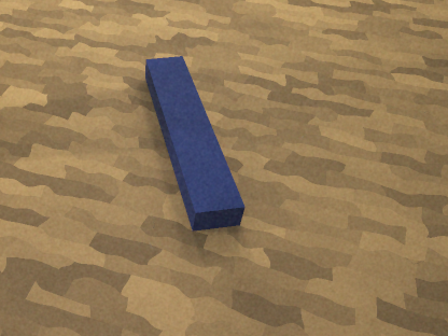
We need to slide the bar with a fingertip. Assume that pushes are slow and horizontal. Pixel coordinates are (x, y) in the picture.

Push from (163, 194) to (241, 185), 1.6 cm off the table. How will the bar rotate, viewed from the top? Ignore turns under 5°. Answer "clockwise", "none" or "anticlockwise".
anticlockwise
